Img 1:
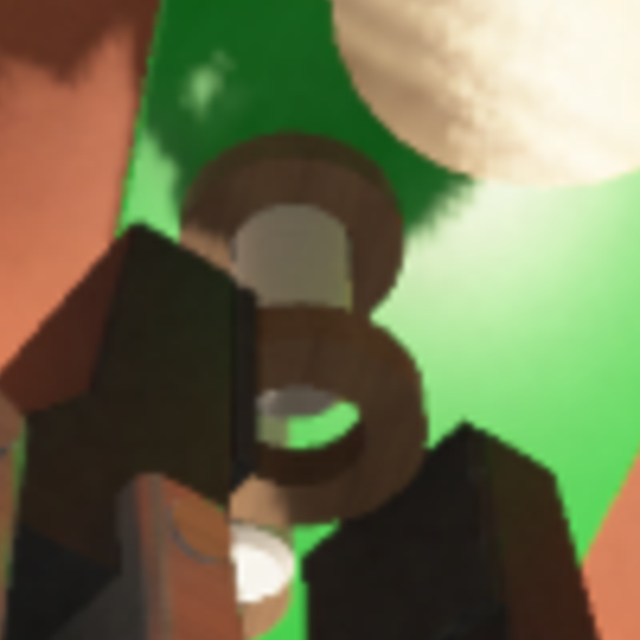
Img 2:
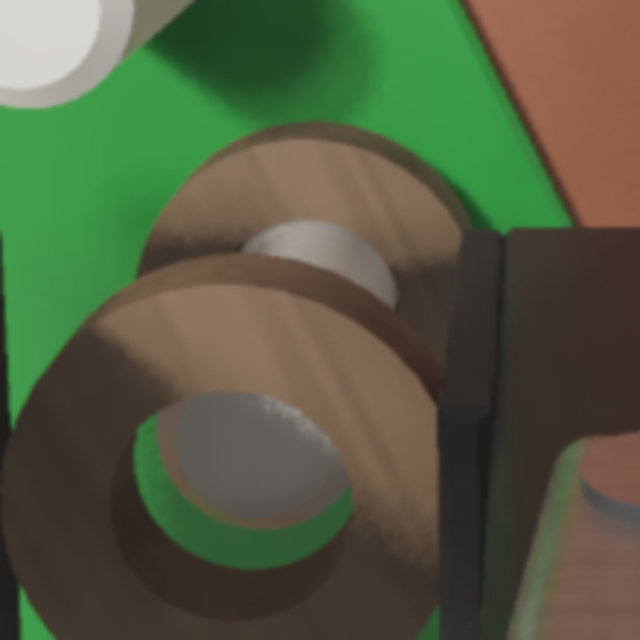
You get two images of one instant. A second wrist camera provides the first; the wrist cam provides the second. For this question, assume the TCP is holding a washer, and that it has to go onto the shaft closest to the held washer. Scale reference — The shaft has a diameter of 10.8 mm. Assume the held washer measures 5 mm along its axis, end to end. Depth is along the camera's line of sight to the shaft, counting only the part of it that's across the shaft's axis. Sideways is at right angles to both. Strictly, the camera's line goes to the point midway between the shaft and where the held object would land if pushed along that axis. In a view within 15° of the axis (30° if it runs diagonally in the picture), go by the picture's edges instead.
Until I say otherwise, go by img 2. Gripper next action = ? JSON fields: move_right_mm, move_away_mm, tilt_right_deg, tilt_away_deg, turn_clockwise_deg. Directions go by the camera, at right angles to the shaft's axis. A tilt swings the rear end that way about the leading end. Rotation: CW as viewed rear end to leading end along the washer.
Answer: {"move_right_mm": 0.0, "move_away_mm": 0.0, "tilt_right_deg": 0, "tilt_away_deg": 1, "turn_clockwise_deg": 0}
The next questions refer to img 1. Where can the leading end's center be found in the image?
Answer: (296, 399)
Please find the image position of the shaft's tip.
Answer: (295, 384)
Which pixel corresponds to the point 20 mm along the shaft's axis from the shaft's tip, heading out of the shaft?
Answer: (300, 559)
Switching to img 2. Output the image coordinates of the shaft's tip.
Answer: (255, 443)
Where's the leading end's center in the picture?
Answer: (249, 461)
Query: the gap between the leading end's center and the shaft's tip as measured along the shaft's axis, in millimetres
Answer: 2
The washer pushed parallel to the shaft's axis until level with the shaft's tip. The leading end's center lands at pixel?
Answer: (255, 444)
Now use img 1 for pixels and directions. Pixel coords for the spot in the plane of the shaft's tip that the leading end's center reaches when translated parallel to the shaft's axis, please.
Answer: (295, 384)
